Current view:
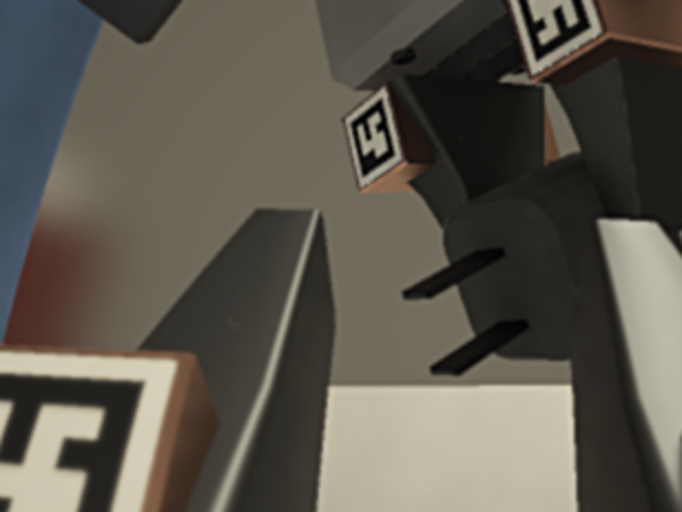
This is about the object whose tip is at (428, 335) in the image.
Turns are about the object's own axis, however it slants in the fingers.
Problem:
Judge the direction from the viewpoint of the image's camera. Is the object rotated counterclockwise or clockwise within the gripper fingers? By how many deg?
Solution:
Clockwise, 12.4°
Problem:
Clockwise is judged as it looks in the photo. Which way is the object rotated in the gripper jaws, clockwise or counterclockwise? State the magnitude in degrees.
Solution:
Clockwise, 12.4°
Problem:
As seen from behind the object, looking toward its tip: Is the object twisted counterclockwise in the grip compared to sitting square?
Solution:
Yes
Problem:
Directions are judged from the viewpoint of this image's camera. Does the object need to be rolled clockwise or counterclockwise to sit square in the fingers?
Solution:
Counterclockwise
